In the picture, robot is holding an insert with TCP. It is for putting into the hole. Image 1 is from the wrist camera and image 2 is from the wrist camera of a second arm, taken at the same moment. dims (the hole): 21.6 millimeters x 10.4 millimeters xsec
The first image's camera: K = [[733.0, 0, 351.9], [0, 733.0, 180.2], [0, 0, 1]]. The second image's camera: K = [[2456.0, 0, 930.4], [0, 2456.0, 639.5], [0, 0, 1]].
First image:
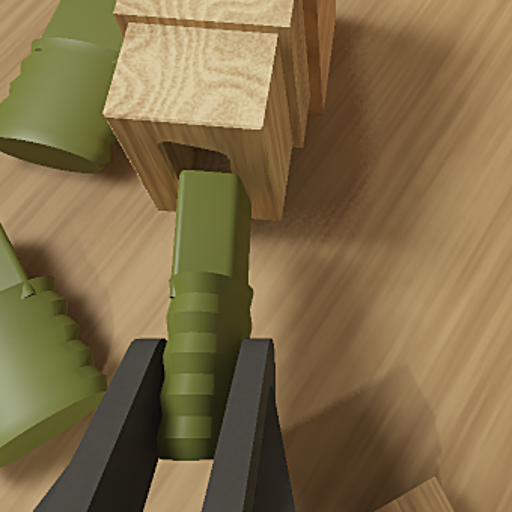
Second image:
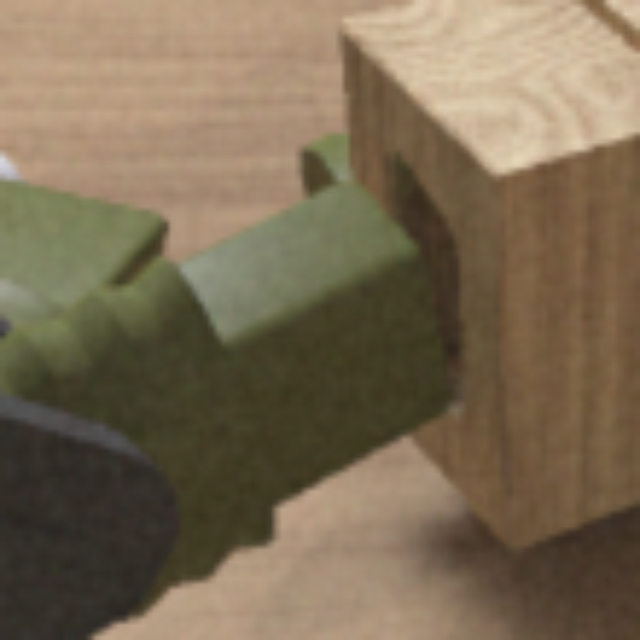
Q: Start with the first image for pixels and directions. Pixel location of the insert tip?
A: x=219, y=188
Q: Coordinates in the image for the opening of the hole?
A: x=202, y=175
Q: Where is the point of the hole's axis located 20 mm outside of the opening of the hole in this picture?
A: x=180, y=284
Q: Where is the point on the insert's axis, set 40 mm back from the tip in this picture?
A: x=203, y=440
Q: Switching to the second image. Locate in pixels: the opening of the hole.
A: x=425, y=294
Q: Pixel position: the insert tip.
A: x=407, y=305
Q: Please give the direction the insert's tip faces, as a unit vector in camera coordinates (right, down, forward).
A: [0.74, -0.50, 0.44]
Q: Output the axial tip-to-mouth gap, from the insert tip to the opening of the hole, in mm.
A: 3.6 mm
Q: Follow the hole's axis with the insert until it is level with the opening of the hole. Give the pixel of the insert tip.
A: x=448, y=292
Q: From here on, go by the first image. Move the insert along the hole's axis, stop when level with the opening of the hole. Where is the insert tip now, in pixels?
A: x=222, y=170
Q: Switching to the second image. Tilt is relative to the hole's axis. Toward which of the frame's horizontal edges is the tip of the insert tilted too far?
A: Toward the top edge
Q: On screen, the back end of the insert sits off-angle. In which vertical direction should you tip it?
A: Up
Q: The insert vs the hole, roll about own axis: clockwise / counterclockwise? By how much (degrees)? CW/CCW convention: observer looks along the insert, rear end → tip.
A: 0°
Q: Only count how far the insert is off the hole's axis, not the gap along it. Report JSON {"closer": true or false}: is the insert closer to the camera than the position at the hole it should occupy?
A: {"closer": true}
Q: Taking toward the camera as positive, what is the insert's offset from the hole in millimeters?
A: 4.7 mm
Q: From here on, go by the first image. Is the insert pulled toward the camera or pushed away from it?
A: pulled
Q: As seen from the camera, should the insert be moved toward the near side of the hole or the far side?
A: far
